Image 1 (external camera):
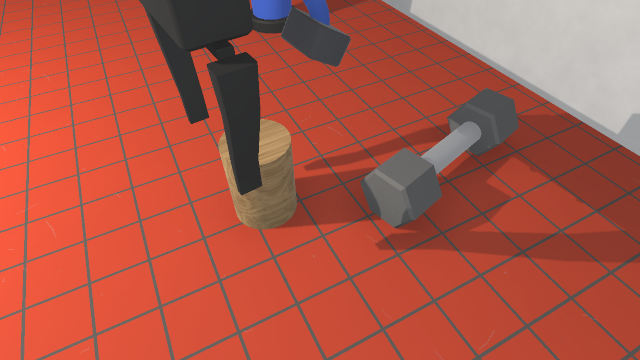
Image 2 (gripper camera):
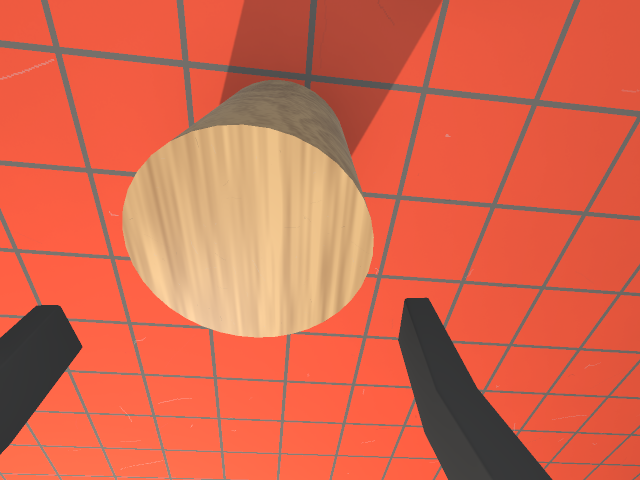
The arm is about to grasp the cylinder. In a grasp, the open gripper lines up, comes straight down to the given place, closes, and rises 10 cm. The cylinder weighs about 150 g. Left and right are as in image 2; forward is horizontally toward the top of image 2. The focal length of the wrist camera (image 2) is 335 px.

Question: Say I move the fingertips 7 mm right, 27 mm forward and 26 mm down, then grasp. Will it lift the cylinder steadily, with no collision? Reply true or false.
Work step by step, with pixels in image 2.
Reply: Open fingertips: (109, 207) and (414, 202)
Their height above the table: 57 mm
Way in: clear.
The fingers overlap it by 28 mm from their tips.
Width at the pads: 61 mm
Once gripped, the pads press on it head-on.
Weight: about 150 g
Center of mass: (269, 187), 1 mm horizontally from the middle of where it's gripped
The pads can hold that.
Answer: true

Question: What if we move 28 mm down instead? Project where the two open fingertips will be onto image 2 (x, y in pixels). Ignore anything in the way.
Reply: (118, 272) and (384, 267)

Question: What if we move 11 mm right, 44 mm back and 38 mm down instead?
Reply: (182, 334) and (394, 329)

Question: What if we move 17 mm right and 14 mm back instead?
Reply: (142, 358) and (447, 352)

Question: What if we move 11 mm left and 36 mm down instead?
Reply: (98, 260) and (351, 255)

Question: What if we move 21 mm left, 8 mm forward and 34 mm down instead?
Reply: (62, 246) and (326, 241)

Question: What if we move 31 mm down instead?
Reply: (122, 266) and (382, 261)

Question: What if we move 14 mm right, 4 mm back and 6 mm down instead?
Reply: (131, 321) and (437, 315)

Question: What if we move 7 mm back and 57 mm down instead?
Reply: (155, 244) and (371, 241)
